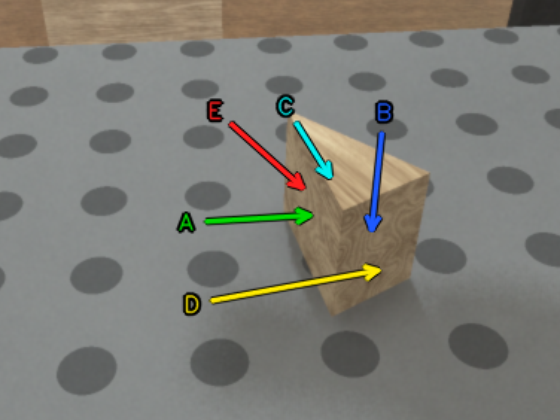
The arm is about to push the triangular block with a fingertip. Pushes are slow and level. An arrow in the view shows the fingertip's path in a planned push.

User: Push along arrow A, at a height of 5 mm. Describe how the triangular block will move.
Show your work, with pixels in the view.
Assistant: The push goes from [207, 221] to [309, 215].
In the view, it goes mostly right.
The center of mass is at [345, 216]. Projected to the push's height, it's at [340, 254].
The push's line passes above the center of mass.
Pushing right, above the center of mass, turns it clockwise.
Answer: It slides, and turns clockwise by about 50° (seen from above).
